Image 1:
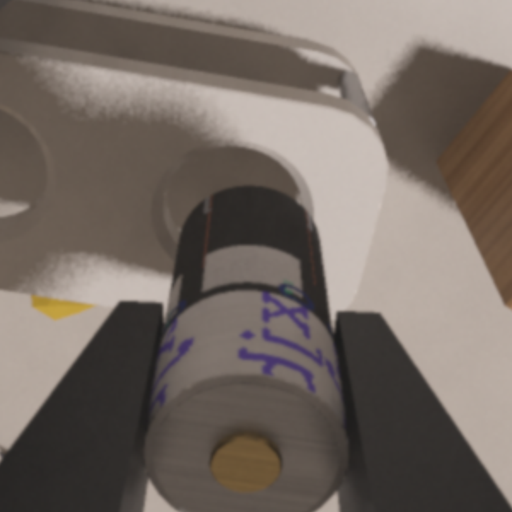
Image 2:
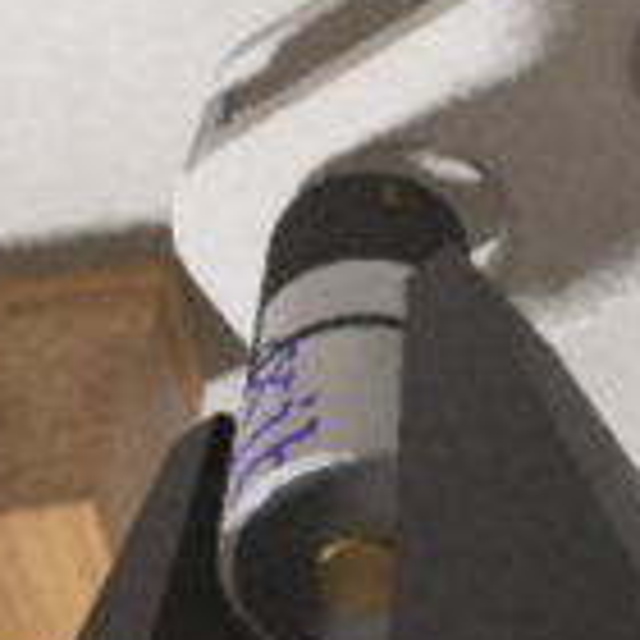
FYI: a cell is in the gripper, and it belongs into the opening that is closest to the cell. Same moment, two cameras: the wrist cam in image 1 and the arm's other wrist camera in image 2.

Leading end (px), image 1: (249, 247)
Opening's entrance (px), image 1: (232, 214)
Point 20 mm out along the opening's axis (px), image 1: (229, 274)
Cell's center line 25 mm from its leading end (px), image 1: (248, 333)
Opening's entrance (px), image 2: (407, 244)
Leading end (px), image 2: (368, 260)
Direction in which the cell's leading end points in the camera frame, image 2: [0.01, -0.37, 0.93]
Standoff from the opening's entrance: 5.0 mm
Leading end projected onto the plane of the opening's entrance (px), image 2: (368, 239)
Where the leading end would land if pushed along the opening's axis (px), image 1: (249, 233)

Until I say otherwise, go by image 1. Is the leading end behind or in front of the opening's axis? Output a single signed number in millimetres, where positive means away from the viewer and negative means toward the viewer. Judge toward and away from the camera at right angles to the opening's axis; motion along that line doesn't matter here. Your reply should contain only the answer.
+3.9

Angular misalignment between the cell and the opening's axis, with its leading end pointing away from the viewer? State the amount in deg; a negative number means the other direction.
0
